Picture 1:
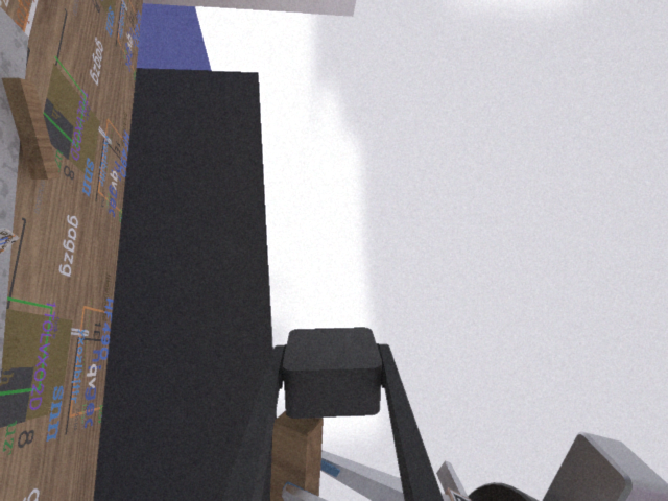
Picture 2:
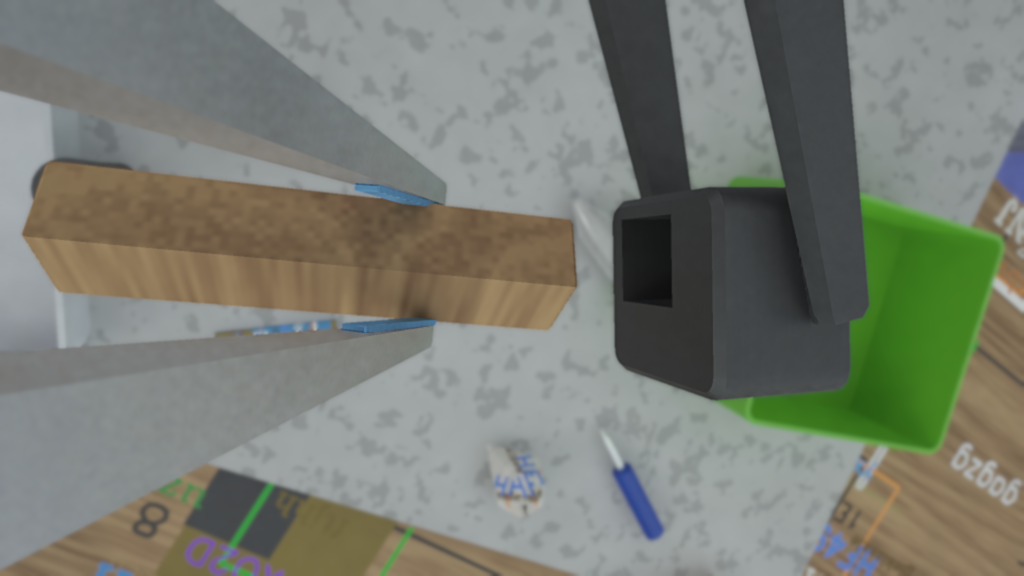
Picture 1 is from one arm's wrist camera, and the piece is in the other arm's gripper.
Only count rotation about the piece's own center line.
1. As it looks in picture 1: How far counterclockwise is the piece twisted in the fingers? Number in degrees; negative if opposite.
-30
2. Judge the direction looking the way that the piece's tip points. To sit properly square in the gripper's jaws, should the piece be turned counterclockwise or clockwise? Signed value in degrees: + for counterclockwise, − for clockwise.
-30
